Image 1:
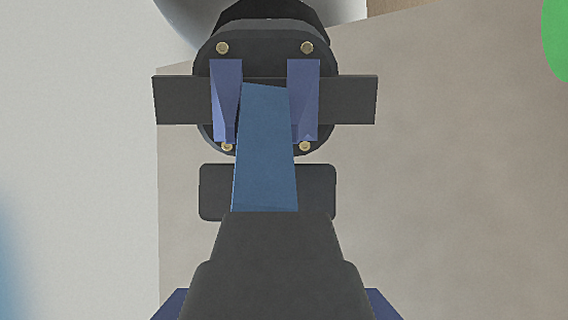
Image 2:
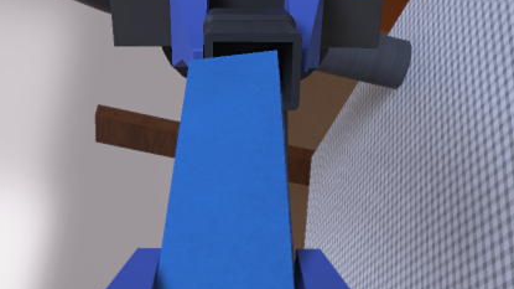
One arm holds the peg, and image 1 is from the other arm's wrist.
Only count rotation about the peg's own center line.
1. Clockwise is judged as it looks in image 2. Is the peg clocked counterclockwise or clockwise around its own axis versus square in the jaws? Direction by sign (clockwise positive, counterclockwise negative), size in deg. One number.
-8

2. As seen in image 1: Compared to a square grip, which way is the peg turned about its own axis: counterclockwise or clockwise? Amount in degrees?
clockwise, 8 degrees

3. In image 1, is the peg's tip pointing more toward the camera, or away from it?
toward

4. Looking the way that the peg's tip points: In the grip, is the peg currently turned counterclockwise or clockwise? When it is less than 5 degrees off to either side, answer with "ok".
counterclockwise

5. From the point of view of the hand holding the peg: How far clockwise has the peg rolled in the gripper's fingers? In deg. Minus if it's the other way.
-8

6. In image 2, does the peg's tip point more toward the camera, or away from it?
away
